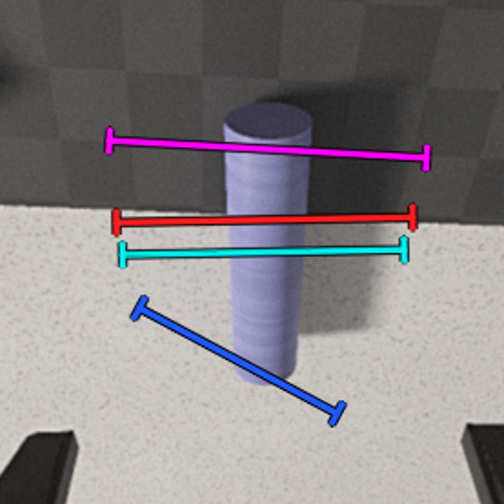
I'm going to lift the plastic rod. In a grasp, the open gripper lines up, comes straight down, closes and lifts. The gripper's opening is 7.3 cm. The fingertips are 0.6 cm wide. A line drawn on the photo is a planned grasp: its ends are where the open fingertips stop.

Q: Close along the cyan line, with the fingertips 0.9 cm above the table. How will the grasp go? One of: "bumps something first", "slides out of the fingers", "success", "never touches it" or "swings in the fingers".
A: success
